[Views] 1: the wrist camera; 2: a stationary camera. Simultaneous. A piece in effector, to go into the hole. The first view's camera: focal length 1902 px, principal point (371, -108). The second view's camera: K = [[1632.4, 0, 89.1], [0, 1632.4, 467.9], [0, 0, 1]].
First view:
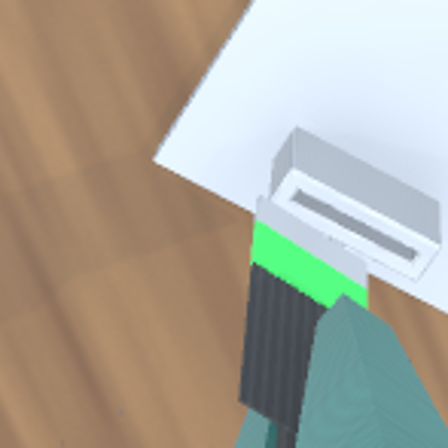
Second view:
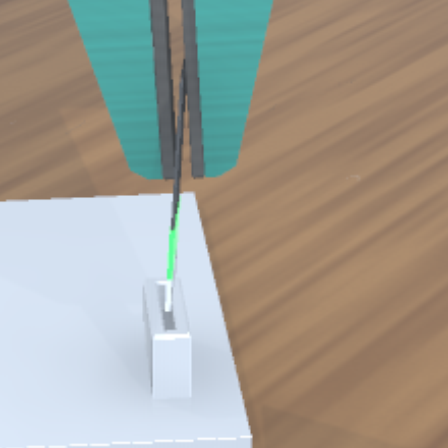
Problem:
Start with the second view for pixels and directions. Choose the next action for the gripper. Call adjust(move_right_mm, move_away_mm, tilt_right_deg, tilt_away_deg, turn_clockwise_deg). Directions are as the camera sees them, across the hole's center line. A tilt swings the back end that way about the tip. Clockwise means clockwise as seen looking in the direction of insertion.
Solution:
adjust(-0.5, 4.4, -4, -3, -8)
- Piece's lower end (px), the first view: (312, 230)
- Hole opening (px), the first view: (355, 228)
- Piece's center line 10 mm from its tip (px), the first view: (309, 298)
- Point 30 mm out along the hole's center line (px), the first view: (348, 423)
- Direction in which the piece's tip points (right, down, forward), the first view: [0.00, -0.45, 0.89]
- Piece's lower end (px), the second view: (170, 291)
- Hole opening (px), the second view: (166, 304)
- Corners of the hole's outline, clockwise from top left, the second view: (157, 282), (167, 281), (176, 328), (165, 329)
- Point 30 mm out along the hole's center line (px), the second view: (164, 69)
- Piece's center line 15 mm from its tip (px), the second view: (177, 171)
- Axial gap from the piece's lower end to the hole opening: 4 mm
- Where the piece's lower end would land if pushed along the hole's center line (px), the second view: (170, 320)
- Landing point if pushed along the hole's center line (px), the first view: (314, 208)
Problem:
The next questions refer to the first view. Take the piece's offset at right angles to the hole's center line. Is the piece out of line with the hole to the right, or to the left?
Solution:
left
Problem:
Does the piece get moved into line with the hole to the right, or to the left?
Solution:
right
